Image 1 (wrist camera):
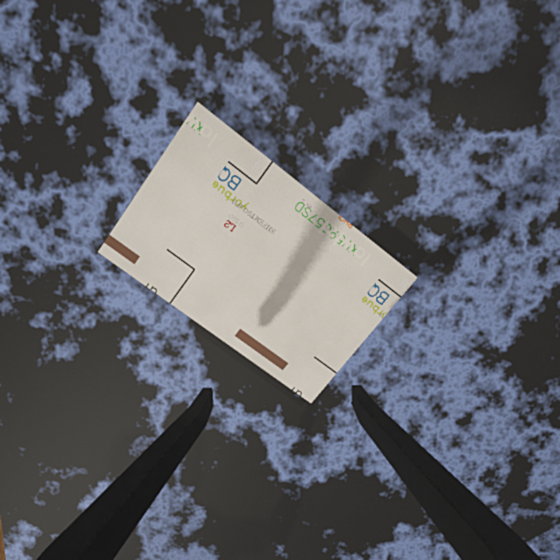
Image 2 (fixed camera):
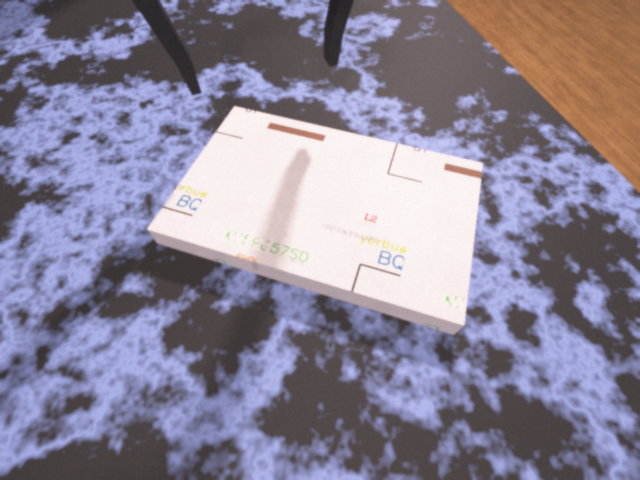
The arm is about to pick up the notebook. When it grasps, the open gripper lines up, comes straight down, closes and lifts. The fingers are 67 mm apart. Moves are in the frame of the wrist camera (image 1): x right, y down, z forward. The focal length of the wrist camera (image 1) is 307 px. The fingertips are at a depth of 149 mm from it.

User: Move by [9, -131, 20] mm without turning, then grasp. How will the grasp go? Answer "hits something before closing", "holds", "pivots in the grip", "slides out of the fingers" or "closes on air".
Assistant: hits something before closing

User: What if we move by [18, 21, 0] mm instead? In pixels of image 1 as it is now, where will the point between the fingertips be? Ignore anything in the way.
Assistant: [318, 438]
